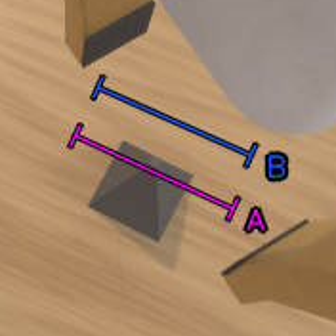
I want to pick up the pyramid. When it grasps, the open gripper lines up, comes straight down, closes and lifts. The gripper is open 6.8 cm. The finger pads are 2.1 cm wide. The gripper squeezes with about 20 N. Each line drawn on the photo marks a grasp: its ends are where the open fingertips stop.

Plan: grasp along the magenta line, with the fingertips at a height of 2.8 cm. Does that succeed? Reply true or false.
true
